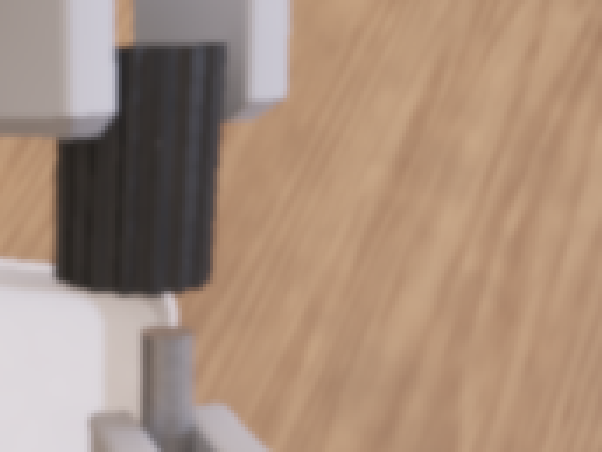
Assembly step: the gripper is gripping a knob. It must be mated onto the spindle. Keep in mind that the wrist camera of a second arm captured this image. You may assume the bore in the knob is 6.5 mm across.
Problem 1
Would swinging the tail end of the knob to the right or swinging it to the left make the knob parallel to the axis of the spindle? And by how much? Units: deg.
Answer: 3 deg left
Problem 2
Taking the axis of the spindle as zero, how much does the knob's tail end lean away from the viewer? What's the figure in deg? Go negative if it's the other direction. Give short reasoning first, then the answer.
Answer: If it were straight, the knob would be seen about 78° from end-on
It's seen about 76° from end-on
Its tail end leans 78 - 76 = 2° toward the viewer, so its leading end points away from the viewer
Final answer: -2
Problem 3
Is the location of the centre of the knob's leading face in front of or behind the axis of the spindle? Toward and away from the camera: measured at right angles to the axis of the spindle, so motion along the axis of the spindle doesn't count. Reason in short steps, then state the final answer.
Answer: Leading end at (131, 277), spindle at (166, 331)
Gap along the axis ≈ 8.9 mm
Pushed straight on, it lands at (131, 360)
Its miss has a component of 28.8 px toward the viewer
Scale that way ≈ 2.49 px/mm
Offset = 28.8 / 2.49 = 11.6 mm
Final answer: in front
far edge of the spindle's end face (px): (166, 324)
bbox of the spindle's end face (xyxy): [139, 325, 194, 338]
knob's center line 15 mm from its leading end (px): (137, 129)
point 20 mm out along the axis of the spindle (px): (167, 157)
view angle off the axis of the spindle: 75 deg
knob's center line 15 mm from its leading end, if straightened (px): (130, 129)
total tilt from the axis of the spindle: 4 deg
